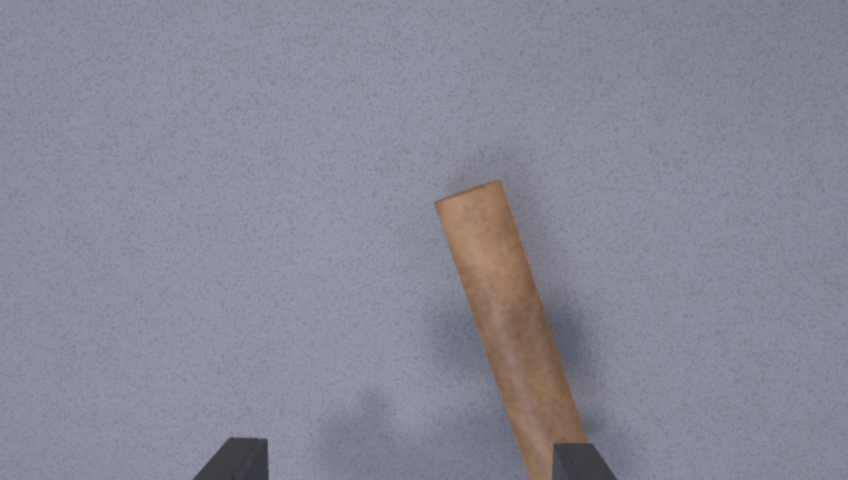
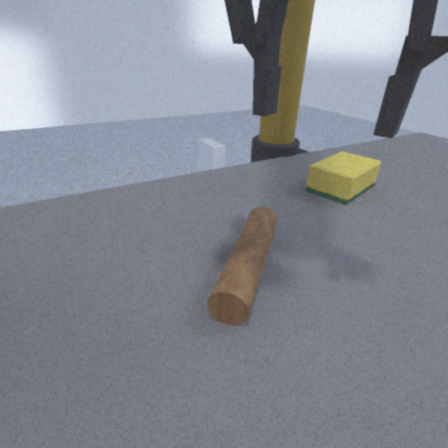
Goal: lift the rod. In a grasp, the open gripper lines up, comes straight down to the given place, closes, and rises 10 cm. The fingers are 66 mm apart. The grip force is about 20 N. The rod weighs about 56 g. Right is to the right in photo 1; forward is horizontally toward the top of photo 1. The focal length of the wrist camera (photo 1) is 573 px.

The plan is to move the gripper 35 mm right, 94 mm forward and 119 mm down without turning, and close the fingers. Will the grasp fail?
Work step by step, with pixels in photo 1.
Open fingertips: (424, 110) and (582, 111)
Their height above the table: 14 mm
Way in: clear.
Between the pads: nothing. They close 21 mm to the side of it.
Answer: Yes

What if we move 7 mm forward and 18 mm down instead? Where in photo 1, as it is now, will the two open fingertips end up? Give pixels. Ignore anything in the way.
(287, 410) and (538, 414)

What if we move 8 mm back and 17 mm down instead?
(288, 464) and (537, 468)

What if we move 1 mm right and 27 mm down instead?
(299, 419) and (534, 423)

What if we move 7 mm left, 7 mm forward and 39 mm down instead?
(280, 380) and (500, 383)

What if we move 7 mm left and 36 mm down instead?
(278, 406) and (501, 410)

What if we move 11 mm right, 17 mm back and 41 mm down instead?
(344, 451) and (558, 455)
